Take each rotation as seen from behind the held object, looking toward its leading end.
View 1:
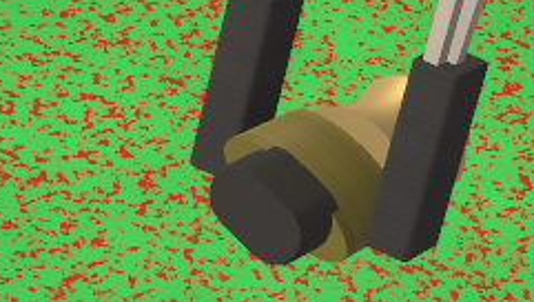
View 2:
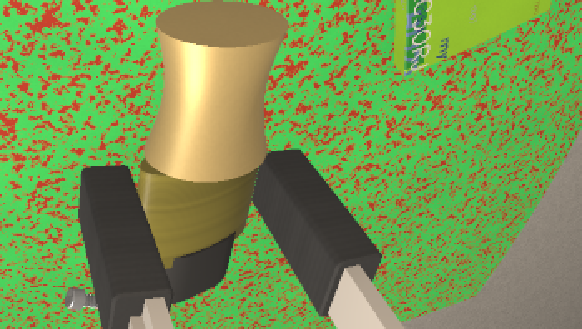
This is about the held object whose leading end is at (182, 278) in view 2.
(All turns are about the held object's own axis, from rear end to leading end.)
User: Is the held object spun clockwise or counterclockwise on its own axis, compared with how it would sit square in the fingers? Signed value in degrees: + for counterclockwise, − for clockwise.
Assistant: 22

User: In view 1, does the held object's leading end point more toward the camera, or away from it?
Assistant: Toward

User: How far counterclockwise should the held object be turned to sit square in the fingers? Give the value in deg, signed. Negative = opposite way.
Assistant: -22
